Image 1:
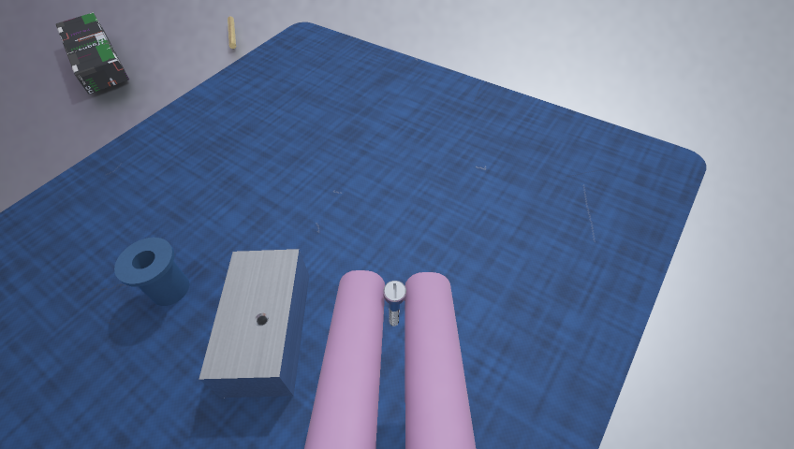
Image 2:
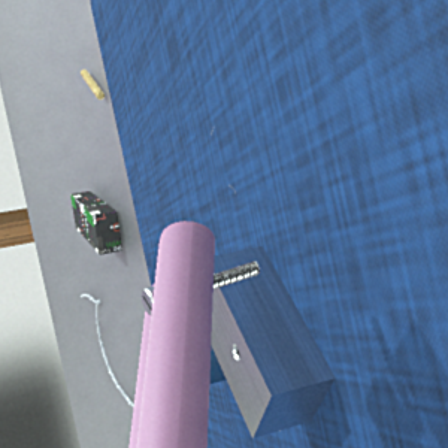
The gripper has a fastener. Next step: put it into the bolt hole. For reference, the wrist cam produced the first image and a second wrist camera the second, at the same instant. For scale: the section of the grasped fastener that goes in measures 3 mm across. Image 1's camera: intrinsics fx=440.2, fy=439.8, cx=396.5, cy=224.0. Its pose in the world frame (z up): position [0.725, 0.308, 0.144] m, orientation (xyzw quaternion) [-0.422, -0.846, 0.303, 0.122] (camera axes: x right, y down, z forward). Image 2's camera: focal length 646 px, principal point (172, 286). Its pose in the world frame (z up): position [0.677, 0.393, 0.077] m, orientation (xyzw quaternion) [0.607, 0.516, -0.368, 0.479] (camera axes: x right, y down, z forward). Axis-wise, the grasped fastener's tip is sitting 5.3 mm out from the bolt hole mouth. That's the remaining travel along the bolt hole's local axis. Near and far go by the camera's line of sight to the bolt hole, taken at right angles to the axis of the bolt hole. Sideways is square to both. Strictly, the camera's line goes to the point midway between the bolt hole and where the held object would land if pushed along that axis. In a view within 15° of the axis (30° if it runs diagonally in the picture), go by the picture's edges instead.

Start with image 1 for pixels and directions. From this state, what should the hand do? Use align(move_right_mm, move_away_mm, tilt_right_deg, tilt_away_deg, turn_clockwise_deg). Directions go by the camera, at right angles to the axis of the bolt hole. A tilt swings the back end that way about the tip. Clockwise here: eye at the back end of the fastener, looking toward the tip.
align(-36.7, 21.8, 0, 9, 0)
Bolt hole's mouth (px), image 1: (261, 319)
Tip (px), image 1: (394, 321)
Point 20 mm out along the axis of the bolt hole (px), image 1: (240, 287)
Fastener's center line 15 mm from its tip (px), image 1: (394, 304)
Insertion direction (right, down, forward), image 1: [0.05, 0.62, 0.79]
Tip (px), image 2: (255, 267)
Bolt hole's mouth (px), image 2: (236, 352)
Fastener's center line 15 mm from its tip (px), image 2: (194, 287)
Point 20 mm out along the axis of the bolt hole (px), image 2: (165, 370)
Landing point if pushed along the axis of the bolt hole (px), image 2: (278, 263)
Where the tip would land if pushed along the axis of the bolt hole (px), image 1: (394, 329)
